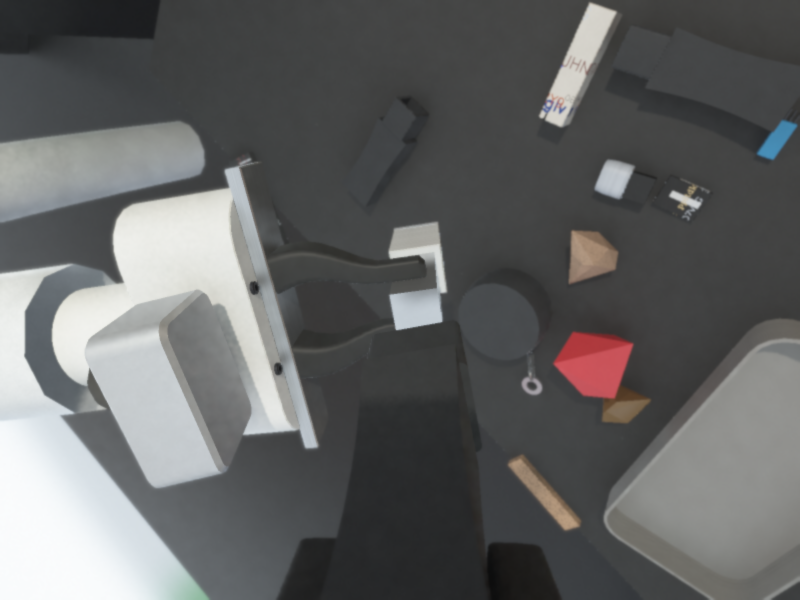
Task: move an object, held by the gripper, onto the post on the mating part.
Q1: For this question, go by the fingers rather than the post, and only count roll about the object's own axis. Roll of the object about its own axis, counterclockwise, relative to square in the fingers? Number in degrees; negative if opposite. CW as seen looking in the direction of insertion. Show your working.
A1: Across its leading end, its midline runs from [379, 372] to [465, 358]
Square in the fingers, that would run from [378, 365] to [465, 366]
So it's rolled about 11° counterclockwise
Answer: 11
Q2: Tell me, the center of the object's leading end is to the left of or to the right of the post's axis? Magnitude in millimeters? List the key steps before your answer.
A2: Leading end at [422, 365], post at [416, 313]
Gap along the axis ≈ 42.5 mm
Pushed straight on, it lands at [422, 306]
Its miss has a component of 5.5 px right
Scale that way ≈ 2.81 px/mm
Offset = 5.5 / 2.81 = 2.0 mm
Answer: Right, 2.0 mm
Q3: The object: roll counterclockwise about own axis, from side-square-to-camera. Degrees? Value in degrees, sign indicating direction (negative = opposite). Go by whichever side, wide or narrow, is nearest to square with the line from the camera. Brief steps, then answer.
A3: Across its leading end, its midline runs from [379, 372] to [465, 358]
Square to the camera, that would run from [378, 366] to [465, 365]
So it's rolled about 10° counterclockwise
Answer: 10
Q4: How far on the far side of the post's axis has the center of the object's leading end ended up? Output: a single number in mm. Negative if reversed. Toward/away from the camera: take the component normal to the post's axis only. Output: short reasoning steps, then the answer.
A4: Leading end at [422, 365], post at [416, 313]
Gap along the axis ≈ 42.5 mm
Pushed straight on, it lands at [422, 306]
Its miss has a component of 7.1 px to the near side
Scale that way ≈ 2.59 px/mm
Offset = 7.1 / 2.59 = 2.7 mm
Answer: -2.7
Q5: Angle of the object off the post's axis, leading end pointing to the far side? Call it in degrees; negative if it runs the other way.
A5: 1
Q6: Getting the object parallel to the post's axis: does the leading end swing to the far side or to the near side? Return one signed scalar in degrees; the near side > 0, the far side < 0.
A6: 1
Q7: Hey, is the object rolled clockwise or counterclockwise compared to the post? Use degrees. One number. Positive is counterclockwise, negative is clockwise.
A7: 3
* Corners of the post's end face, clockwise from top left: [389, 294], [437, 288], [443, 331], [397, 337]
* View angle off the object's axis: 28°
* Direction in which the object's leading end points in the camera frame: [0.04, -0.35, 0.94]
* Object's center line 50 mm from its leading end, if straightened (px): [421, 511]
